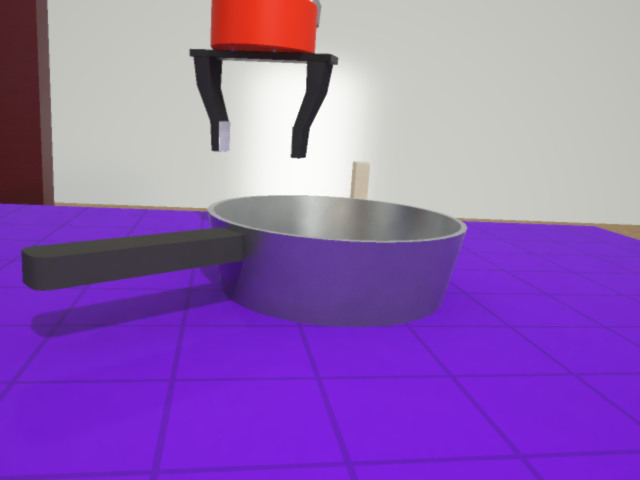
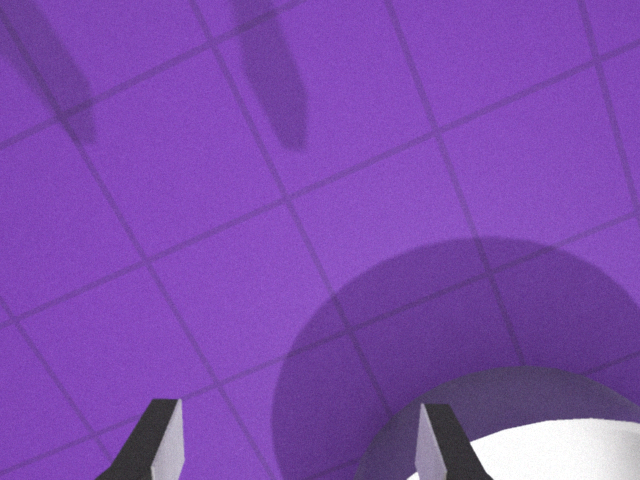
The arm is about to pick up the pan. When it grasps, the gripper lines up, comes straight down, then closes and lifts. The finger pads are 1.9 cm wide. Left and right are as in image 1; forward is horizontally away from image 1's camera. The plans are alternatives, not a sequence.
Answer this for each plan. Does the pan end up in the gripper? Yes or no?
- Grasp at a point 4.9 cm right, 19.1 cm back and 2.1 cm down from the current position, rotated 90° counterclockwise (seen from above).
No
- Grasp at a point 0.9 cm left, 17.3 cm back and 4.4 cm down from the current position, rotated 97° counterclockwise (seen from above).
No
